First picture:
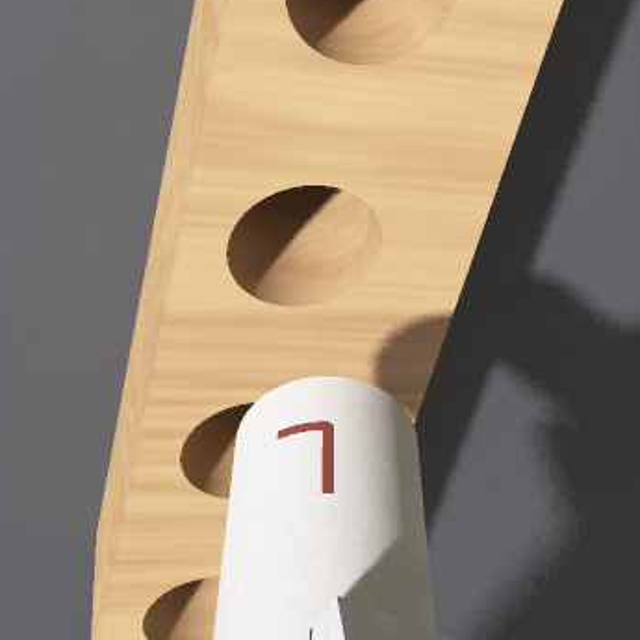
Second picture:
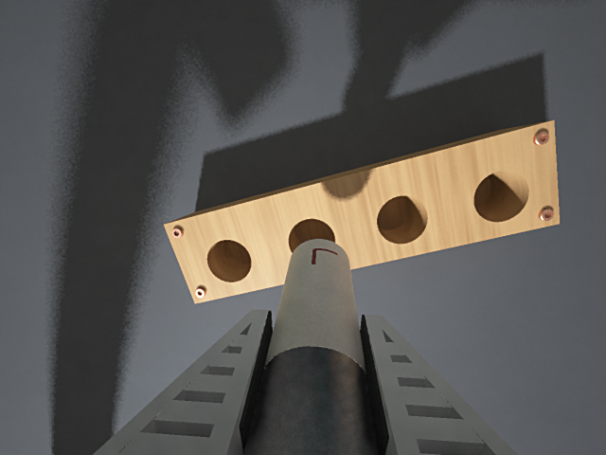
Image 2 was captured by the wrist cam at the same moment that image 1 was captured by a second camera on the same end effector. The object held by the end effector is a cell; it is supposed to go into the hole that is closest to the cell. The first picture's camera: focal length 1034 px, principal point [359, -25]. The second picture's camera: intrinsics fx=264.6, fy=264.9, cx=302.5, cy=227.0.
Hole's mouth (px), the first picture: [305, 247]
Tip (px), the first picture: [326, 444]
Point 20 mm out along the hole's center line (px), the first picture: [326, 359]
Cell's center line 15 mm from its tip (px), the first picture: [325, 560]
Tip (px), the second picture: [319, 265]
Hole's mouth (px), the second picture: [311, 241]
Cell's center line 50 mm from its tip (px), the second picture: [312, 416]
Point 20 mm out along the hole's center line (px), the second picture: [309, 257]
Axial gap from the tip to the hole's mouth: 29.1 mm
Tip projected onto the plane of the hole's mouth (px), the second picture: [320, 240]
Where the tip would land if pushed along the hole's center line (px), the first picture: [296, 268]
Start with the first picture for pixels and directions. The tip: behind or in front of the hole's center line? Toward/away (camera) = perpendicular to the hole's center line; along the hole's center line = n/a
Behind
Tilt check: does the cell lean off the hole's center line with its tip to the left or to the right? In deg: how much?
Right, 8°
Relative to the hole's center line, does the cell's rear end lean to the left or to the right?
Left
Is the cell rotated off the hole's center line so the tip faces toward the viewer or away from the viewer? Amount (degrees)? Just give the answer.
Away, 6°
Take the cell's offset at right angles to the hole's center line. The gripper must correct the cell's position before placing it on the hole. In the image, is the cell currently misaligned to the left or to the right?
To the left
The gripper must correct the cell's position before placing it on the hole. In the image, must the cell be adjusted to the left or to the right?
To the right
